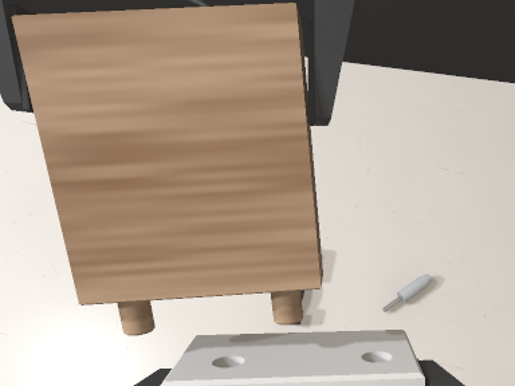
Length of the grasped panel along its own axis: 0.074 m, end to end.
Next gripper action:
Swing the grasped panel's back end 3° right, pivoting on its tip. Shift the grasped panel 0.0227 m right and 0.0077 m closer to the camera. Then guide it straight in.
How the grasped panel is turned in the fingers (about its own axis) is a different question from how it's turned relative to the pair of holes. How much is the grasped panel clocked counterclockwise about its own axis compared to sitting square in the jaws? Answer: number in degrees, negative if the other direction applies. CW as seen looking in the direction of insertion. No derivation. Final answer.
-1
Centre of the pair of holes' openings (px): (303, 359)
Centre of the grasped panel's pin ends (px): (214, 326)
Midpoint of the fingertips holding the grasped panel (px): (179, 118)
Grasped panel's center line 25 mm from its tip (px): (200, 233)
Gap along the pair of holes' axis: 0.0086 m
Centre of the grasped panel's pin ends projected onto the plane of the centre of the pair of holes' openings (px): (217, 356)
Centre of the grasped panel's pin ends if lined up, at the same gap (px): (302, 329)
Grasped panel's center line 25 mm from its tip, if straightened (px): (205, 233)
